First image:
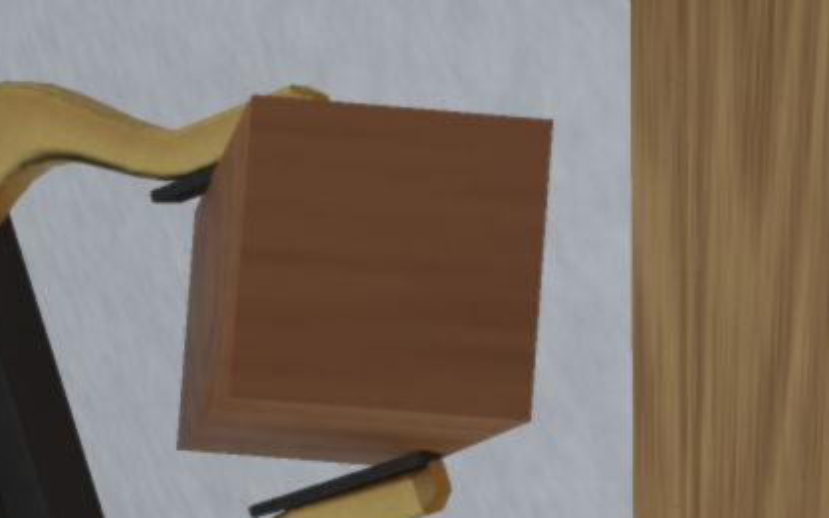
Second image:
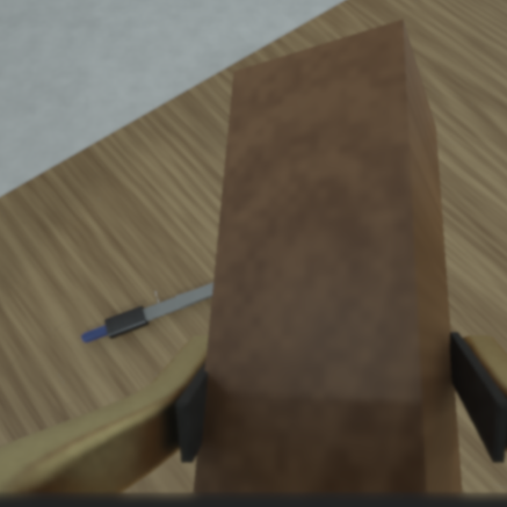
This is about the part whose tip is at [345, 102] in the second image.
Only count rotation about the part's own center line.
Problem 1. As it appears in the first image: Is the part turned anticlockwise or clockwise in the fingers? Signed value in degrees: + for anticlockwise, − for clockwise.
-22

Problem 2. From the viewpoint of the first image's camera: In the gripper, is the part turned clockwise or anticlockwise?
Clockwise

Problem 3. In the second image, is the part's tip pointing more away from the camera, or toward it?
Away
